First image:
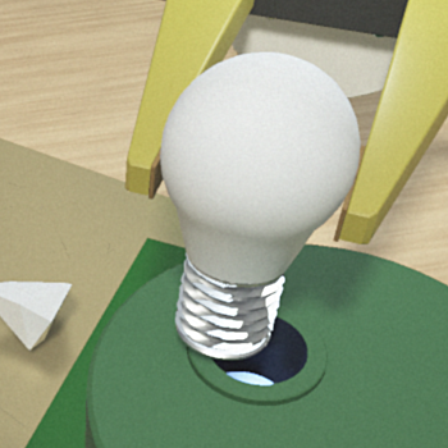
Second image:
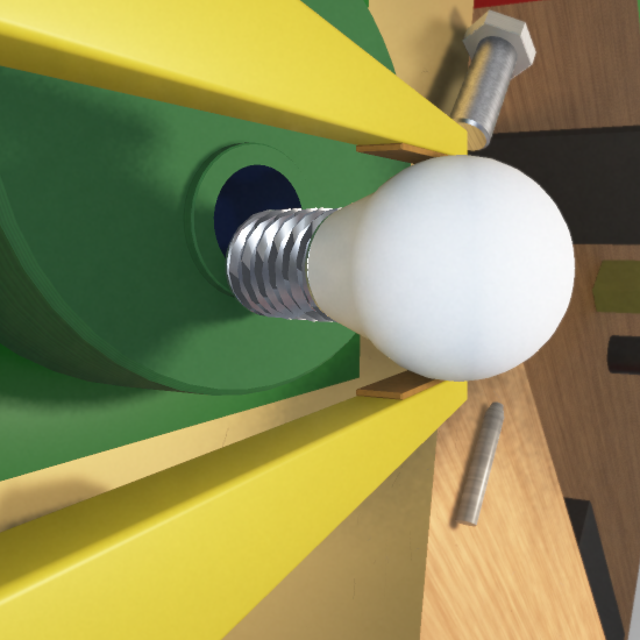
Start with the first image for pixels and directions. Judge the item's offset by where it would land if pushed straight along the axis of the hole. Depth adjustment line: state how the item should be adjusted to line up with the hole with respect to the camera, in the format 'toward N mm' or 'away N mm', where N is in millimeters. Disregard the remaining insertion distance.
toward 0.8 mm

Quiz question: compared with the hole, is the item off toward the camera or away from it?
Away from it

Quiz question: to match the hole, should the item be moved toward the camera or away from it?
Toward it

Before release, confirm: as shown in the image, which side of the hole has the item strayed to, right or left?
Left

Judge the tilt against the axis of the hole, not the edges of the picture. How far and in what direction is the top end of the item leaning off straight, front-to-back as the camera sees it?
7° away from the camera

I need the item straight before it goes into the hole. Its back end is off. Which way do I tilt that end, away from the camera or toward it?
Toward the camera.

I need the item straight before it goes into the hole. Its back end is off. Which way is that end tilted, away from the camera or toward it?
Away from the camera.
